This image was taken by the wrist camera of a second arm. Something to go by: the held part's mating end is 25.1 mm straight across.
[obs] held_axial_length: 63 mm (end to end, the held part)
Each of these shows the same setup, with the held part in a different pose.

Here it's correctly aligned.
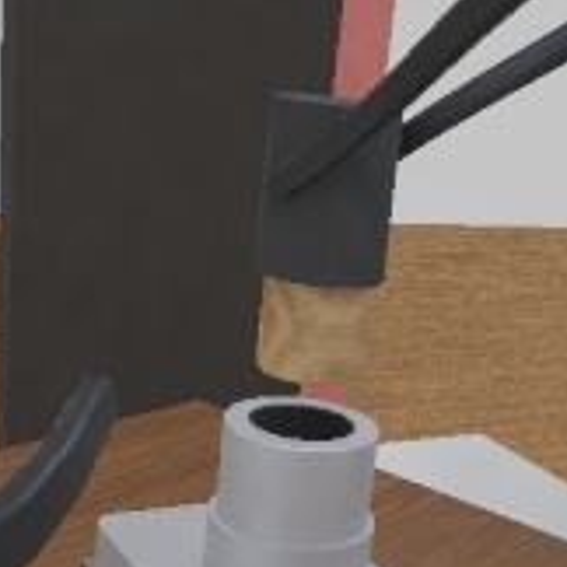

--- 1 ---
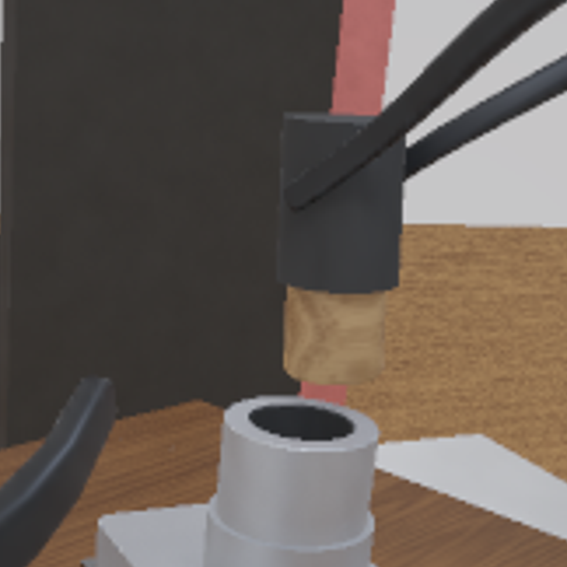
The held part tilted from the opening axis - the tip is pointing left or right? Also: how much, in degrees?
4° right
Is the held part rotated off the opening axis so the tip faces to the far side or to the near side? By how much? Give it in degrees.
0°

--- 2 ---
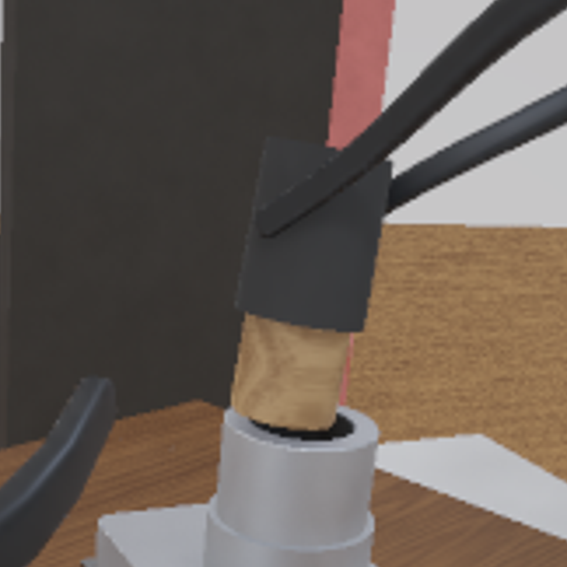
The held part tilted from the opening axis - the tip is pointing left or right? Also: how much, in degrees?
4° left
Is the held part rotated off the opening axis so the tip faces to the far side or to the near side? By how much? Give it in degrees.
7° to the near side

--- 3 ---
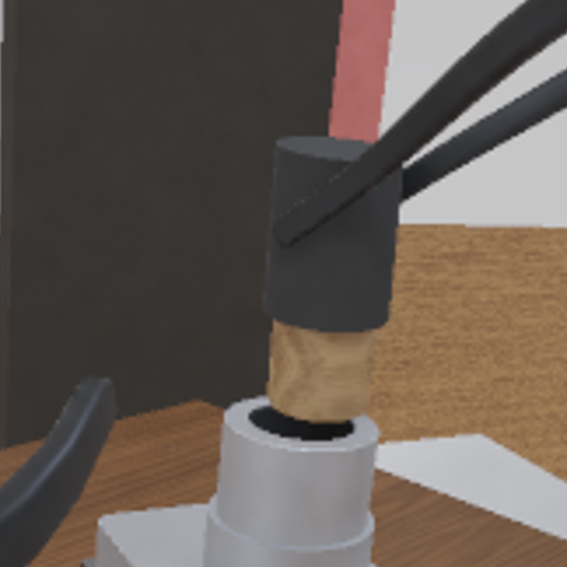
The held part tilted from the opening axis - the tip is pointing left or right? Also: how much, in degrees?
1° right
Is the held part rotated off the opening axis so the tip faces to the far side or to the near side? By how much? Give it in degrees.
4° to the far side

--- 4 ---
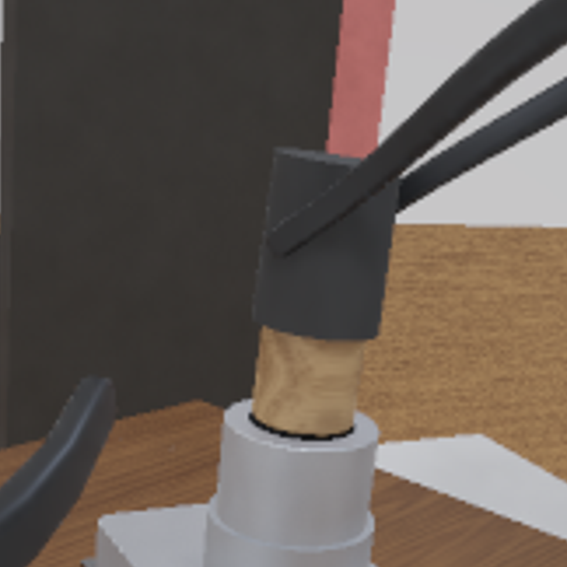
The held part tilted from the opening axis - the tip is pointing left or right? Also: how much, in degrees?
1° left
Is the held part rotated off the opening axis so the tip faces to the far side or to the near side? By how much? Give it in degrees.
2° to the near side
